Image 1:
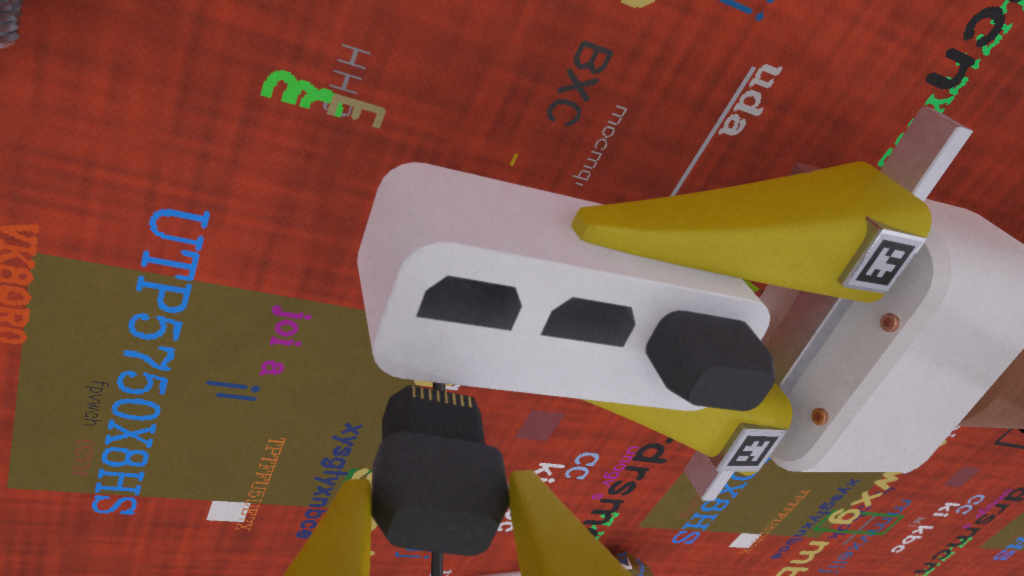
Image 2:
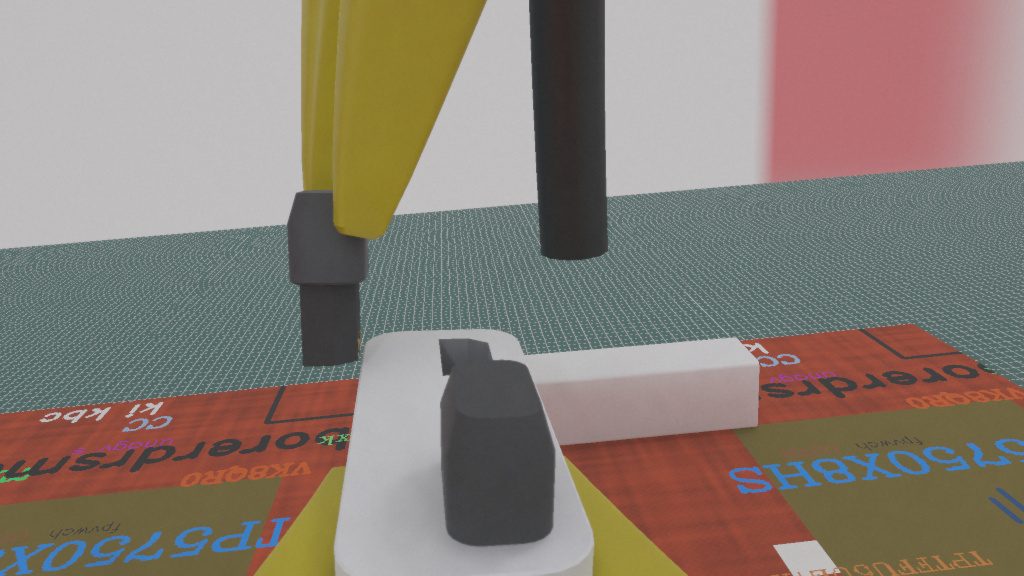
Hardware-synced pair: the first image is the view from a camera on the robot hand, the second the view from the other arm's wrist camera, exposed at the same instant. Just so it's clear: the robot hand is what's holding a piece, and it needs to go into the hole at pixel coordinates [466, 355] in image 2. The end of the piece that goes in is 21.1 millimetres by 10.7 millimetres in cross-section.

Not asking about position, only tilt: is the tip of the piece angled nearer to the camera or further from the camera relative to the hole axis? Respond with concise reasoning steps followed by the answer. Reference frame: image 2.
If it were straight, the piece would be seen about 69° from end-on
It's seen about 77° from end-on
Its rear end leans 77 - 69 = 8° further from the camera, so its tip points nearer to the camera
So: Nearer
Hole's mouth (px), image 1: [473, 303]
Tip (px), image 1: [434, 408]
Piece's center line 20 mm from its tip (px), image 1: [439, 474]
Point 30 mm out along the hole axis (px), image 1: [508, 402]
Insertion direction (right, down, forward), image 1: [-0.25, -0.57, 0.78]
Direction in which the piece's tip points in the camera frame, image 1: [-0.13, -0.54, 0.83]
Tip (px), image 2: [334, 353]
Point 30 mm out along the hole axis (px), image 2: [465, 221]
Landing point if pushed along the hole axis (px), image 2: [334, 360]
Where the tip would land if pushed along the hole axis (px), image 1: [433, 403]
